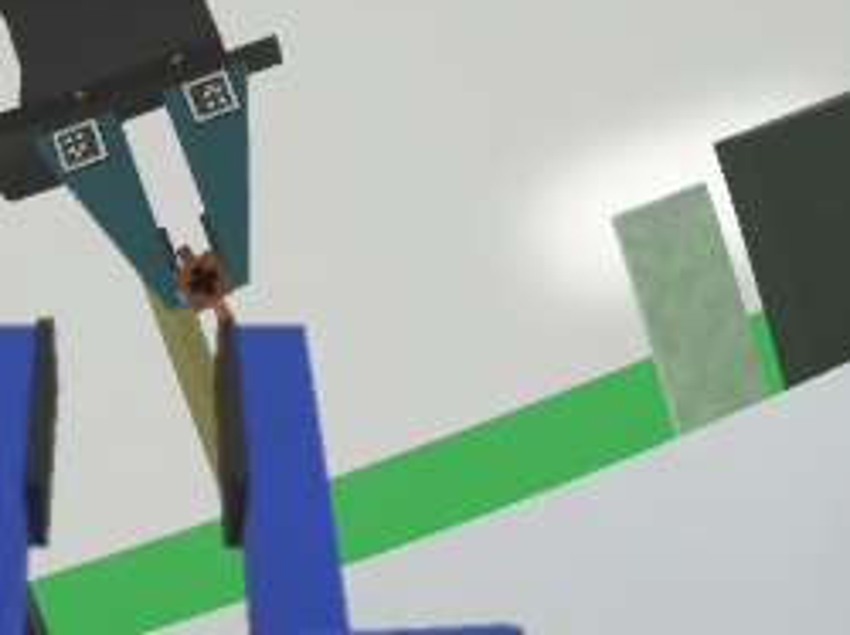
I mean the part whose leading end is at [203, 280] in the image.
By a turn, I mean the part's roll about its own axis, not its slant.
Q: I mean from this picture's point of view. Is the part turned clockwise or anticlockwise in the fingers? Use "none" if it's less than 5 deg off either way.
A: Anticlockwise
